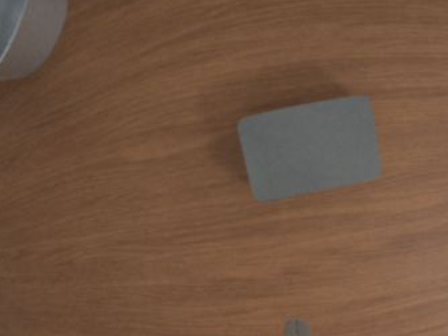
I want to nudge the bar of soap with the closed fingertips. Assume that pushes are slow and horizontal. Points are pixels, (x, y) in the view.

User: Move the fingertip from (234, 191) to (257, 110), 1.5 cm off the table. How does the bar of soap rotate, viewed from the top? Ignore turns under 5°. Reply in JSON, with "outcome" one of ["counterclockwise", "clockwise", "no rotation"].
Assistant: {"outcome": "clockwise"}
